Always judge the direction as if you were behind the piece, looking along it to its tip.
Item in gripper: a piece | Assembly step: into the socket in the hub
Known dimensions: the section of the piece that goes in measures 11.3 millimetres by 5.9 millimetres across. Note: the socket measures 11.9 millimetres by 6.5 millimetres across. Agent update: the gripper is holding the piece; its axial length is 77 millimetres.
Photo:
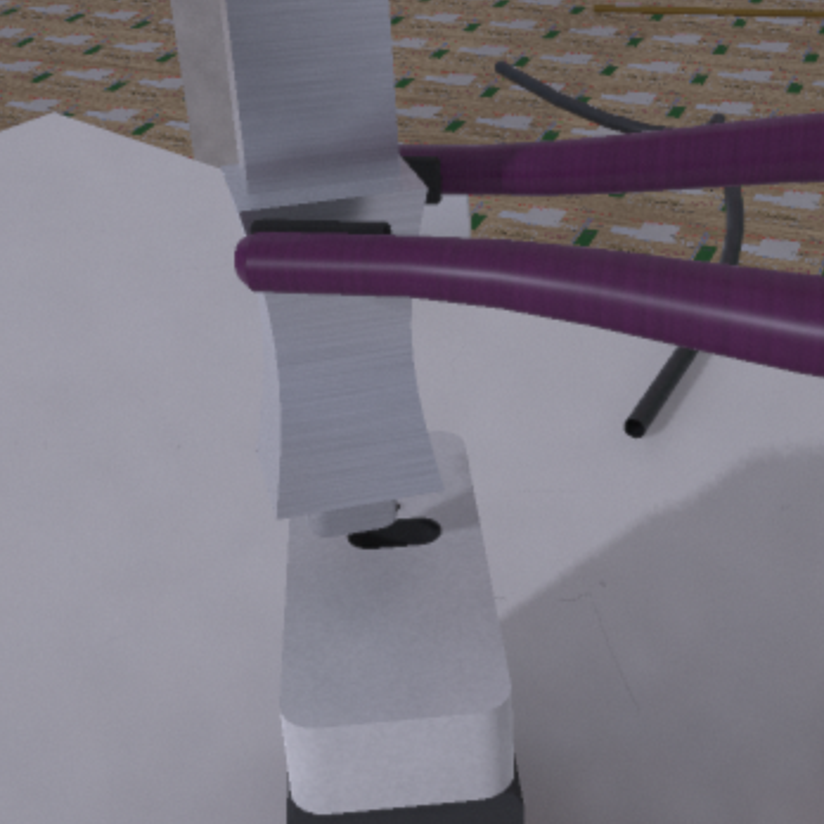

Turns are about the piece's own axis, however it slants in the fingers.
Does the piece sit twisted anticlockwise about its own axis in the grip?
yes

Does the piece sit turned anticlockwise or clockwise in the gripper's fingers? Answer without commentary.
anticlockwise
